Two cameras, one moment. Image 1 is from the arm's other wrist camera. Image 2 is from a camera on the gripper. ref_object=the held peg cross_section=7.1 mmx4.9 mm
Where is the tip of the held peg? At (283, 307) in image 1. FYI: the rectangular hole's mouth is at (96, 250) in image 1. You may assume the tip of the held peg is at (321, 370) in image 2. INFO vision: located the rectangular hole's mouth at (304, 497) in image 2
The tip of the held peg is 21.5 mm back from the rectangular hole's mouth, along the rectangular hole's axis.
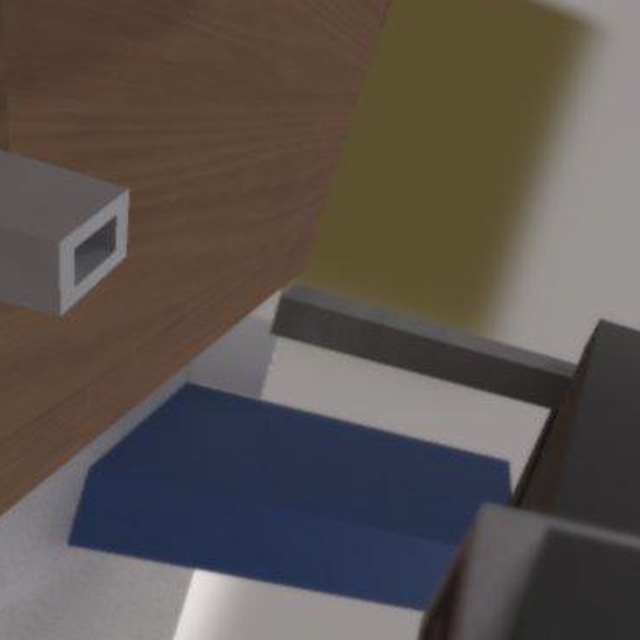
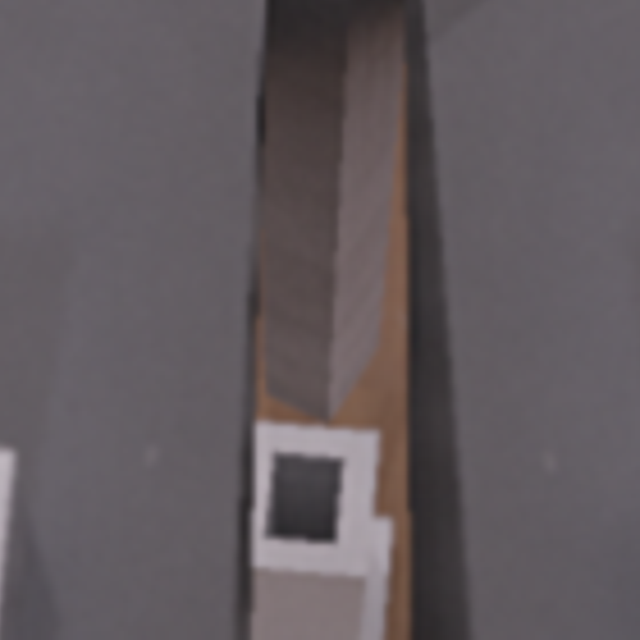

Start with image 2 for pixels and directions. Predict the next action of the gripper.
Turn the held peg 24.0 degrees counterclockwise, as seen from its rear end. Shift the held peg 0.9 mm left. Then slide it straight in.
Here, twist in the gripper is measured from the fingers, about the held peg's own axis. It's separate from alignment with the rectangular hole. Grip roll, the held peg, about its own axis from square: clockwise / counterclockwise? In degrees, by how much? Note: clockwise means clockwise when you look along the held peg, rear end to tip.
28.7 degrees clockwise
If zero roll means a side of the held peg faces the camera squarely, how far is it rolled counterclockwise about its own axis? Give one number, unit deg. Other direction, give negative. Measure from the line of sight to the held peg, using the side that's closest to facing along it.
-26.9
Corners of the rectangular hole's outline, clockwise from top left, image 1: (74, 248), (116, 214), (115, 251), (74, 287)
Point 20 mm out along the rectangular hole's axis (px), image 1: (271, 299)
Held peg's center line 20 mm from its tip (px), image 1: (438, 350)
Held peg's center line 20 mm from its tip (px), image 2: (328, 214)
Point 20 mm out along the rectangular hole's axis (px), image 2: (308, 380)
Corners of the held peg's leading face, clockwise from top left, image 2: (315, 317), (378, 346), (328, 424), (264, 393)
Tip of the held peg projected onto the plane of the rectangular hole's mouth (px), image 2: (316, 497)
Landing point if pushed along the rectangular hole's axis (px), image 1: (96, 255)
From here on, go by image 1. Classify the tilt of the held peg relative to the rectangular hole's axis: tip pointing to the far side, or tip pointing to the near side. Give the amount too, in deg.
0.0 degrees
